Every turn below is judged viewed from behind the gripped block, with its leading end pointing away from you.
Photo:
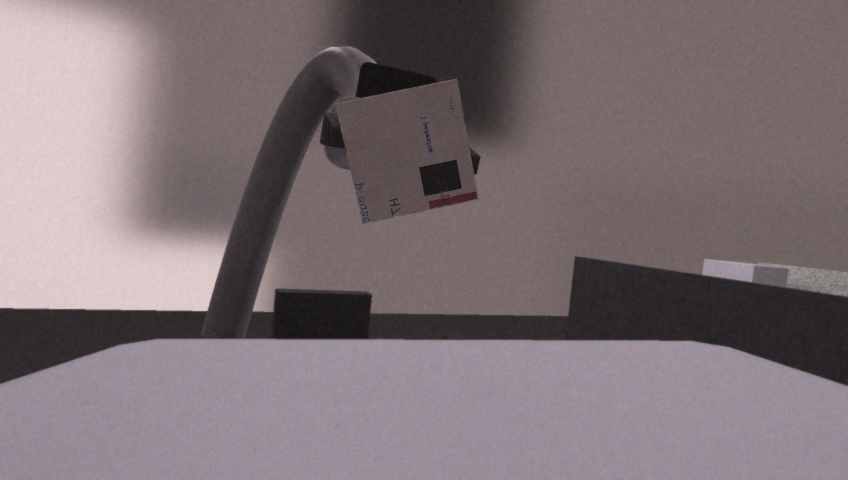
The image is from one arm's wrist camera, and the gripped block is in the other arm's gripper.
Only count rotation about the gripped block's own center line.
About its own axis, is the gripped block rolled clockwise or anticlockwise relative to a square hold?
Clockwise
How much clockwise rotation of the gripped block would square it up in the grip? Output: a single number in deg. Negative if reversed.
-23
